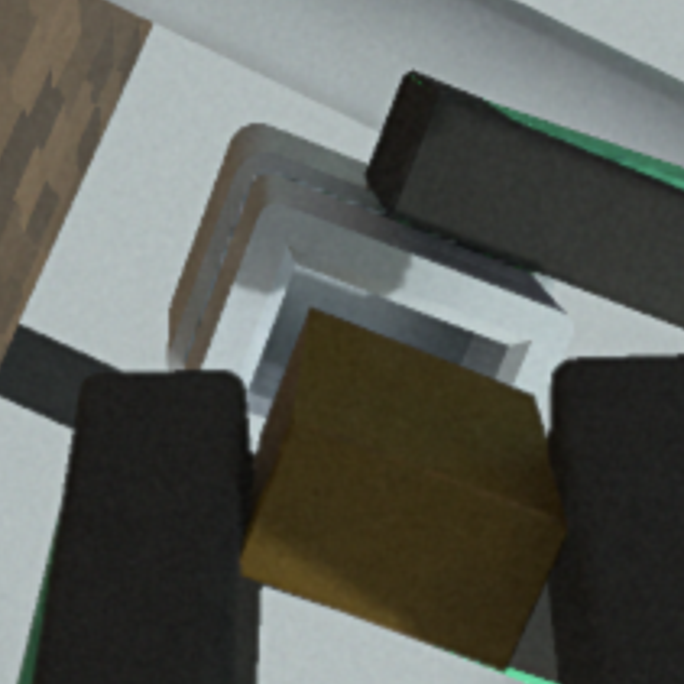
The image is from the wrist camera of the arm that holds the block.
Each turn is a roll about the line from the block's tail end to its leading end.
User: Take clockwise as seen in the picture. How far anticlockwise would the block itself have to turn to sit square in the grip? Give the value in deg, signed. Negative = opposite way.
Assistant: 24
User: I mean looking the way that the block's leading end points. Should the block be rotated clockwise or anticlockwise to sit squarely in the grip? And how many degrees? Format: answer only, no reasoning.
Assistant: 24° anticlockwise
